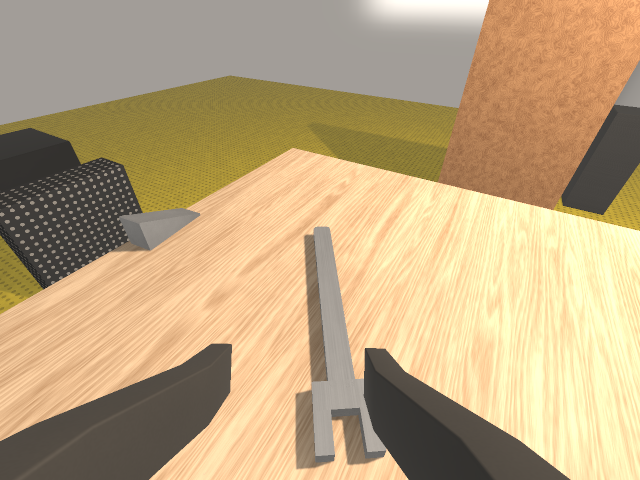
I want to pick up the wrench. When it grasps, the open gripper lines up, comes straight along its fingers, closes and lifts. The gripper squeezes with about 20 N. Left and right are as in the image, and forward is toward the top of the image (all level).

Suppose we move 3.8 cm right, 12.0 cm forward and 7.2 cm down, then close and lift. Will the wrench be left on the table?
No

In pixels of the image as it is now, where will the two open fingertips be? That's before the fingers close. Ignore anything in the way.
(314, 287) and (381, 289)

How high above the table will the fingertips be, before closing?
1.0 cm
